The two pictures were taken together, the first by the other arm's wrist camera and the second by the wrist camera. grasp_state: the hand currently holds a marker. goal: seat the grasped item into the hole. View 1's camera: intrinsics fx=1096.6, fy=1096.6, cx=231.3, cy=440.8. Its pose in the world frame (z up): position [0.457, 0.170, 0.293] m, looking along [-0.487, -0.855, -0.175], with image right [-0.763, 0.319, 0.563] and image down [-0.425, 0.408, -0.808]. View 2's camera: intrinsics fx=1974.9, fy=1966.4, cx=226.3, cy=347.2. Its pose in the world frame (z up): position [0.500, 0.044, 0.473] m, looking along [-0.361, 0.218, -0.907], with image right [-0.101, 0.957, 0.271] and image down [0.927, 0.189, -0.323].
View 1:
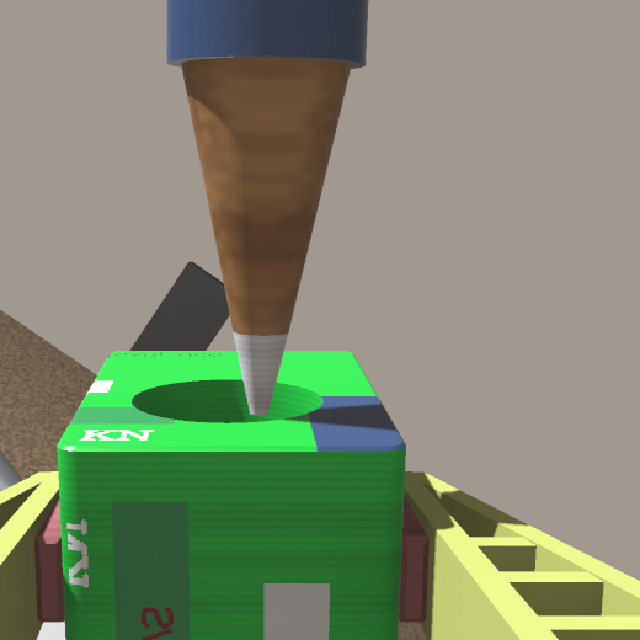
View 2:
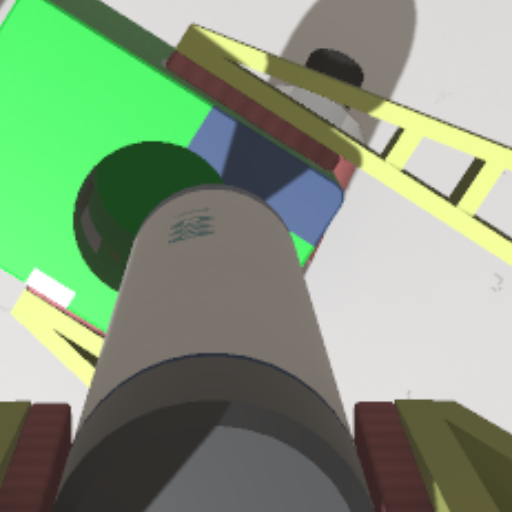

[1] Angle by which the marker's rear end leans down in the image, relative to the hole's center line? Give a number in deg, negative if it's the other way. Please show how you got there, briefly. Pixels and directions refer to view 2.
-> Leading end at (213, 229)
50 mm back along its center line: (213, 302)
If it were straight, that would be at (214, 311)
The difference has a component of 9.2 px up in the image
At about 11.46 px/mm, that's 9.2 / 11.46 = 0.8 mm
Its rear end leans asin(0.8 / 50) = 1° that way, so its leading end points down in the image
=> -1
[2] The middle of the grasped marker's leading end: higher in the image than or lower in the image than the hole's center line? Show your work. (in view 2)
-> Leading end at (213, 229), hole at (153, 221)
Gap along the axis ≈ 0.2 mm
Pushed straight in, it lands at (213, 229)
Its miss has a component of 7.8 px down in the image
Scale that way ≈ 8.95 px/mm
Offset = 7.8 / 8.95 = 0.9 mm
=> Lower
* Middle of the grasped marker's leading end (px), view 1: (259, 413)
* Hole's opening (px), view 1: (227, 399)
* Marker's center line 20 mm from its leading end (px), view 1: (263, 178)
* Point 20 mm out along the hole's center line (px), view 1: (227, 178)
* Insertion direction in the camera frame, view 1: [0.00, 0.96, 0.26]
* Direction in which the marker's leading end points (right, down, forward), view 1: [-0.01, 0.97, 0.25]
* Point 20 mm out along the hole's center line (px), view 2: (147, 248)
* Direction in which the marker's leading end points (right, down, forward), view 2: [-0.01, -0.18, 0.98]
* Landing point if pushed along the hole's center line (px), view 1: (259, 415)
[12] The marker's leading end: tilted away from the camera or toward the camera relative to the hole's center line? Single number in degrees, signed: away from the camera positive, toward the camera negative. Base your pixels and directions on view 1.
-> -1
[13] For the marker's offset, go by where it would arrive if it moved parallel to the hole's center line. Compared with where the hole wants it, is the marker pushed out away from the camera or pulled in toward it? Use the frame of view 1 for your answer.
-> Pulled in
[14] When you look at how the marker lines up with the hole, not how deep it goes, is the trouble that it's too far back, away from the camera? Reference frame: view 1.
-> No
